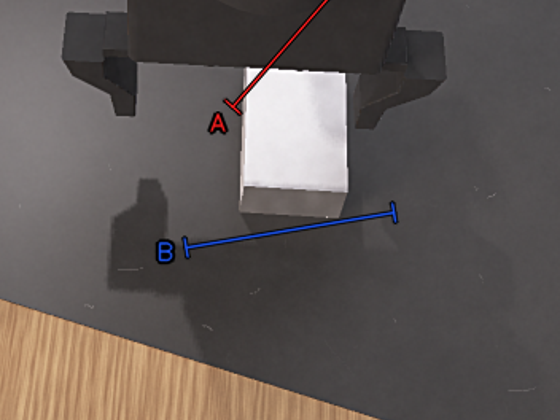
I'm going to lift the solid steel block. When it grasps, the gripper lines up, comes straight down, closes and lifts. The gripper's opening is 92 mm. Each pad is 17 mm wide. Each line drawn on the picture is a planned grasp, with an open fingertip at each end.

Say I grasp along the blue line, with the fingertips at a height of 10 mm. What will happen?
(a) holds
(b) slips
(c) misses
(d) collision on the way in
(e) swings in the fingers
b
